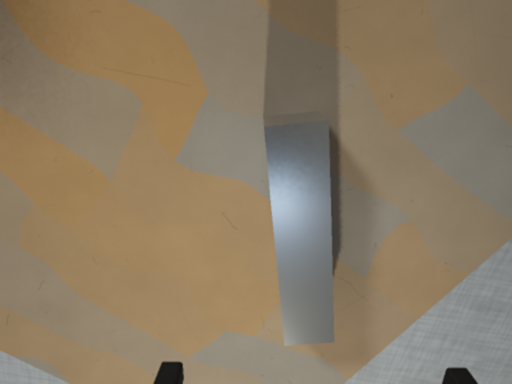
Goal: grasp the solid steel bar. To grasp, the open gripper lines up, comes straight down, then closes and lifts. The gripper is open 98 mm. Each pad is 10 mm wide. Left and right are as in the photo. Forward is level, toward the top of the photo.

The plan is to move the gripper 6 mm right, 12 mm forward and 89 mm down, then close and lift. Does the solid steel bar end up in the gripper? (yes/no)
yes
